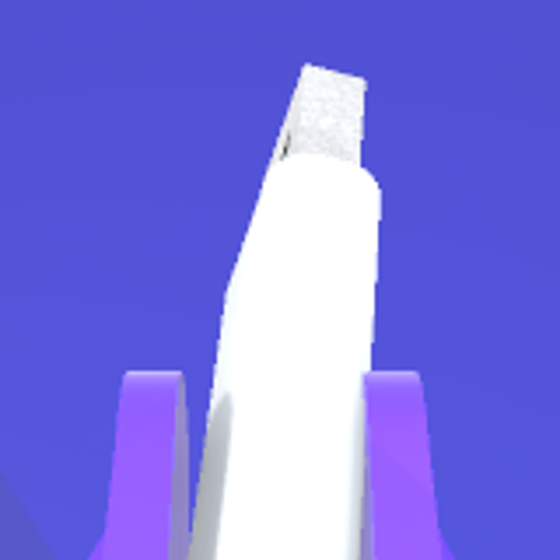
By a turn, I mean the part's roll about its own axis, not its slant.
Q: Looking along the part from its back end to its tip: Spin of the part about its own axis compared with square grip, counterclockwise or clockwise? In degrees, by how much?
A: 15.0 degrees clockwise
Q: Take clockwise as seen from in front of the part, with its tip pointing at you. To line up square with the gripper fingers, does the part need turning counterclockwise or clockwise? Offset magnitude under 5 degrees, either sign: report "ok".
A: clockwise
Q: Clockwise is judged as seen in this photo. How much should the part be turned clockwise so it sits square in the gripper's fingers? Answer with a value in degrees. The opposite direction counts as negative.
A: -15.0
